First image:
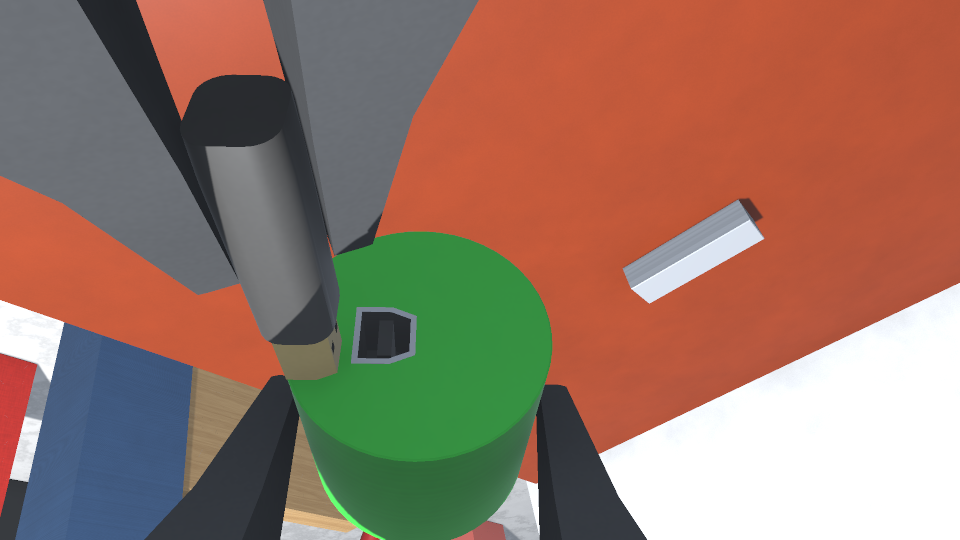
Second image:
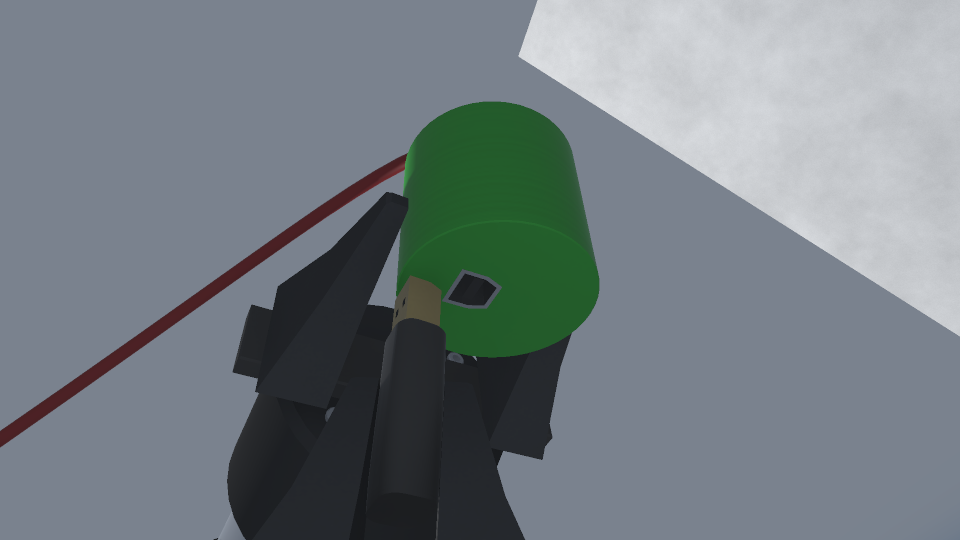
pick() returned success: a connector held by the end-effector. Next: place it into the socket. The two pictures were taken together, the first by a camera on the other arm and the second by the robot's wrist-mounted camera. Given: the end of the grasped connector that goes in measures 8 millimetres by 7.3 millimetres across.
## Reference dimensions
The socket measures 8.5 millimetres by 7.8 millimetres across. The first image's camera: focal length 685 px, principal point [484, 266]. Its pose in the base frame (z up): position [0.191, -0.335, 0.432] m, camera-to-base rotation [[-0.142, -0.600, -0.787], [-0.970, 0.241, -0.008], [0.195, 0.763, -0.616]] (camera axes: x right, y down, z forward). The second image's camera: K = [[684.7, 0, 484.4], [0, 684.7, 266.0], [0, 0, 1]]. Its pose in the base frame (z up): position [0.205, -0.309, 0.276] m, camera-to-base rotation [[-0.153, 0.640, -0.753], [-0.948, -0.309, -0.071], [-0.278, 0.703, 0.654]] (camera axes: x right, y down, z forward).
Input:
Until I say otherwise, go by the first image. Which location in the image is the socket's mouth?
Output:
[385, 334]
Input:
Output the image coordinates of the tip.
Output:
[315, 357]
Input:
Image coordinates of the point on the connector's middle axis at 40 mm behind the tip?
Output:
[253, 160]
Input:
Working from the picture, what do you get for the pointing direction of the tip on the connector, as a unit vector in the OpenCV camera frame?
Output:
[-0.03, 0.62, 0.78]
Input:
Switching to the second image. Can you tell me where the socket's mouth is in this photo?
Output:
[473, 291]
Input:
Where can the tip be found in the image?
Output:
[419, 292]
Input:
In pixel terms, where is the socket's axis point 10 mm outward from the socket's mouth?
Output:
[474, 329]
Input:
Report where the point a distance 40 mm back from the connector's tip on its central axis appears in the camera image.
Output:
[404, 471]
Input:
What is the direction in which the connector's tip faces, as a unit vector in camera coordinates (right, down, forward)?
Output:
[-0.01, -0.70, 0.72]
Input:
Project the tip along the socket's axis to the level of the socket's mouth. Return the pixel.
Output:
[419, 291]
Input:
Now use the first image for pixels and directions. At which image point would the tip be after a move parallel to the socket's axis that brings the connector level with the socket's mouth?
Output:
[315, 358]
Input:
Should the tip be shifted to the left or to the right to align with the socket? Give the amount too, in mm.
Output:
right, 10.8 mm
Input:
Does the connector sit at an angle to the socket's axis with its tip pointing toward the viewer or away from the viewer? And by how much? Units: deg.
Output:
toward, 1°
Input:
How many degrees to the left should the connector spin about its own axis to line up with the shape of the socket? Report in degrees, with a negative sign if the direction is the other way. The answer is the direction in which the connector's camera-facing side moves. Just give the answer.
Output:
-1
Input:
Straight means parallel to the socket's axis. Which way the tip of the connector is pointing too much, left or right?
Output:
It points too much to the right.
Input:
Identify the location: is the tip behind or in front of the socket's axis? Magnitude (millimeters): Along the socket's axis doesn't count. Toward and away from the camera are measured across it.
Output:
in front, 1.9 mm
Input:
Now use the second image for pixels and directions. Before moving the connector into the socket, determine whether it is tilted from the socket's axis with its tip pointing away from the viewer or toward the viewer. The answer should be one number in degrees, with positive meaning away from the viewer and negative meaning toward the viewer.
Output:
+2
